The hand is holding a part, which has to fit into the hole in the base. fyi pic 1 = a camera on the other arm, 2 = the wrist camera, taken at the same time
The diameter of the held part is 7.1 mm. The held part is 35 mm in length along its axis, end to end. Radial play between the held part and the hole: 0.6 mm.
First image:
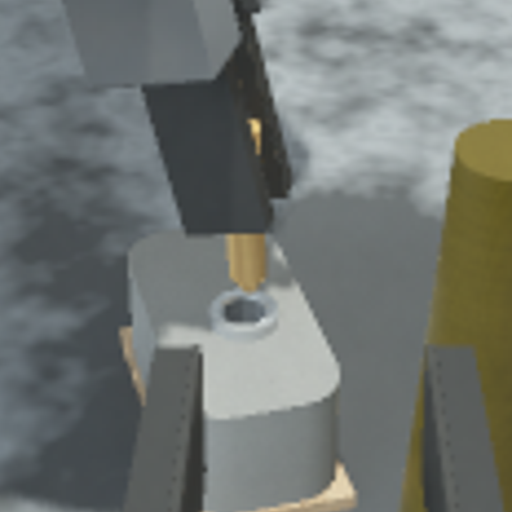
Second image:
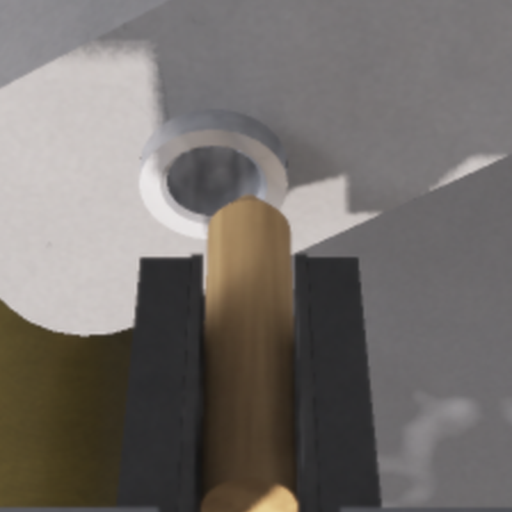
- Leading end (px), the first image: [249, 292]
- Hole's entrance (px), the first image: [244, 309]
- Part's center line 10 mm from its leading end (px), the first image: [246, 248]
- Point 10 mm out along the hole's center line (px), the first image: [244, 266]
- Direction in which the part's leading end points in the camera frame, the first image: [0.02, 0.81, 0.58]
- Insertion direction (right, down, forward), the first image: [-0.02, 0.81, 0.59]
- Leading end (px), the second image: [249, 200]
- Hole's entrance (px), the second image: [213, 185]
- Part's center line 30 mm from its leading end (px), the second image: [249, 456]
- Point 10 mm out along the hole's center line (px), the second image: [211, 266]
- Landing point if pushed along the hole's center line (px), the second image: [249, 186]
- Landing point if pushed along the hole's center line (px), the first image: [249, 300]
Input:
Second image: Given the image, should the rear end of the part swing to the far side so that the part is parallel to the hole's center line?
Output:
Yes
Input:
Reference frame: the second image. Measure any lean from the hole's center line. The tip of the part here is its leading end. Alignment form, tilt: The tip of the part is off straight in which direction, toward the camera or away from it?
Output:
The tip is off straight by 3° away from the camera.
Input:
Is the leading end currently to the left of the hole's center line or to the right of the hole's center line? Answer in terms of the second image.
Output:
Right
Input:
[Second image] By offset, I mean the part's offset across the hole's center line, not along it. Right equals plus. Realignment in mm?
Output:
-3.1 mm
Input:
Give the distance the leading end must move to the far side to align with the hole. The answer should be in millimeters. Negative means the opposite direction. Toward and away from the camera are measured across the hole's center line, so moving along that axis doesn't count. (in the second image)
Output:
0.0
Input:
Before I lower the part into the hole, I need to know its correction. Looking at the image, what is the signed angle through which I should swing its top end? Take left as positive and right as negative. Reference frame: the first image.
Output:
-3°
